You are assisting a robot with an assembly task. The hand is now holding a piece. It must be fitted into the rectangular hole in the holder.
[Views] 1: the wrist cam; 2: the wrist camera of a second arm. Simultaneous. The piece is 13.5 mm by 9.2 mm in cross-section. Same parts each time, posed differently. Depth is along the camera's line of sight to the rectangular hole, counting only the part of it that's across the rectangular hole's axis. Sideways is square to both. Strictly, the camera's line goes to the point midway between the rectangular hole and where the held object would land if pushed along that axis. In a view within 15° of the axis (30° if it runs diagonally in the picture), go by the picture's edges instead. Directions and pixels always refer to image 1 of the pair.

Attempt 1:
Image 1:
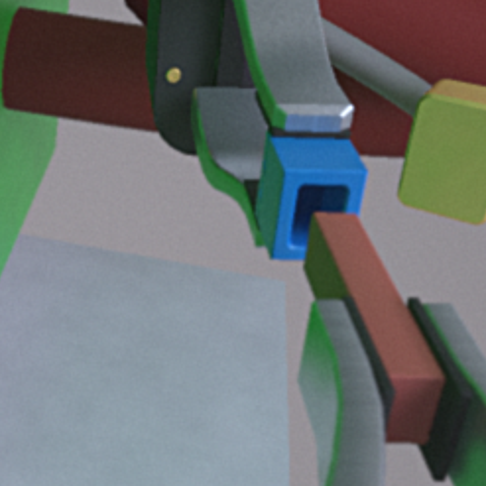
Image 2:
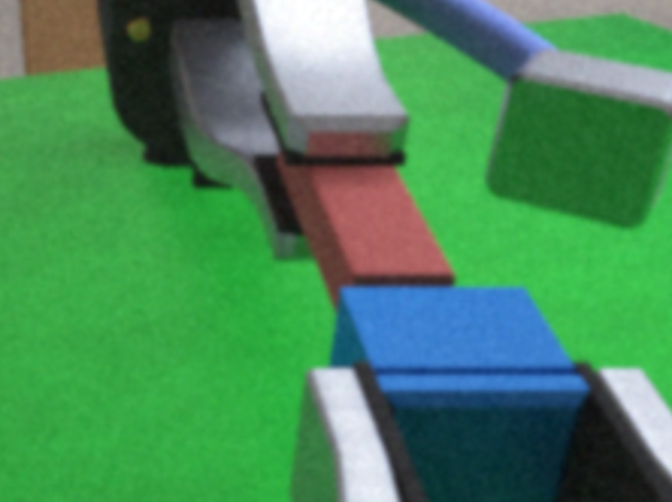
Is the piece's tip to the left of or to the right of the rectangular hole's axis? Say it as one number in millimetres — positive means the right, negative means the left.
0

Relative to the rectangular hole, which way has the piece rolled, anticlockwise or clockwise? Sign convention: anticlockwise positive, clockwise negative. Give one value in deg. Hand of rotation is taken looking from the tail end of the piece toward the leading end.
0
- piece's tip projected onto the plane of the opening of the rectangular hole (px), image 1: x=318, y=217
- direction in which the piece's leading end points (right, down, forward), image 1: [0.01, -0.53, 0.85]
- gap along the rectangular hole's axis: 11 mm

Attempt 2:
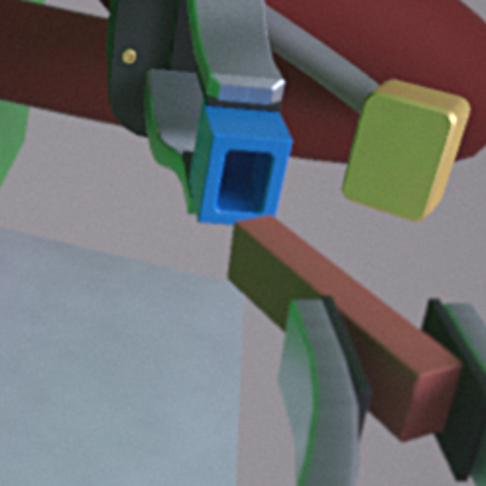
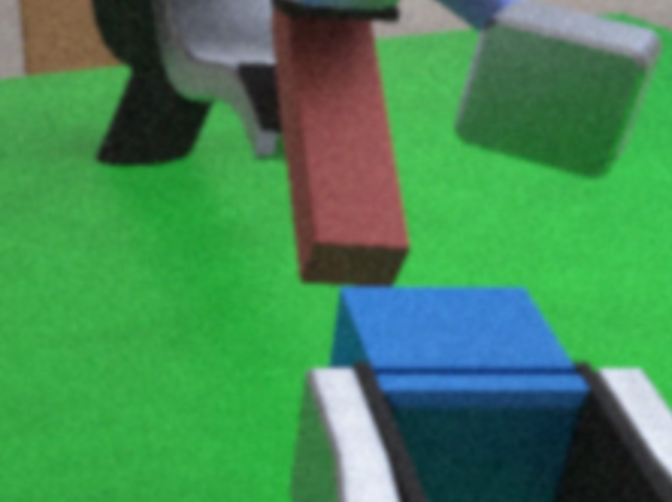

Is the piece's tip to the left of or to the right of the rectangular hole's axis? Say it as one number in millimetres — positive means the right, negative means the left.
-3

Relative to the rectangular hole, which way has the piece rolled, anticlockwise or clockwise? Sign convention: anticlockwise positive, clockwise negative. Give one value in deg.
4
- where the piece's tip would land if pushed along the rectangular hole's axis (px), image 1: x=232, y=192
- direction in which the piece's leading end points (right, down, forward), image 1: [-0.39, -0.49, 0.78]
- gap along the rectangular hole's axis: 26 mm

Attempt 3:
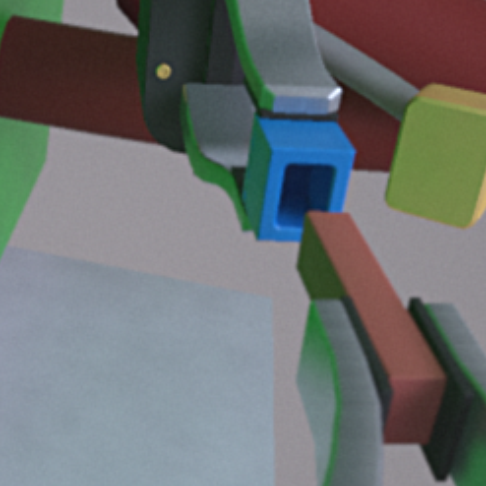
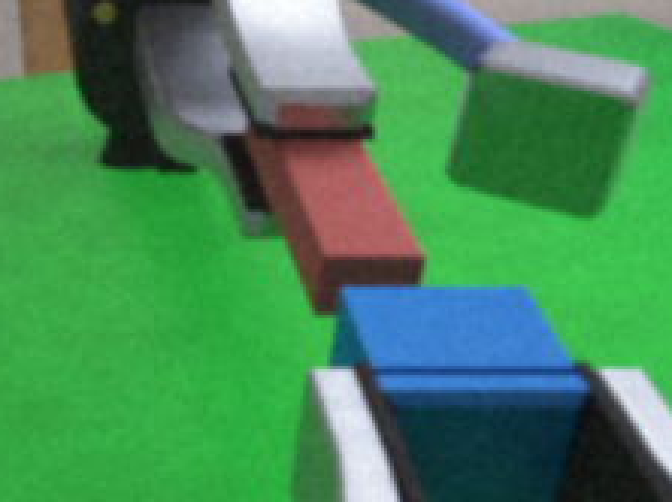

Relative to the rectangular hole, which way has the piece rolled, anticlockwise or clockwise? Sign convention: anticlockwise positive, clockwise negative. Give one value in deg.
1
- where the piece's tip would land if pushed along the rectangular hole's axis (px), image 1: x=309, y=214
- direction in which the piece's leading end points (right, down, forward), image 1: [-0.03, -0.54, 0.84]
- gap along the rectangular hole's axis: 13 mm
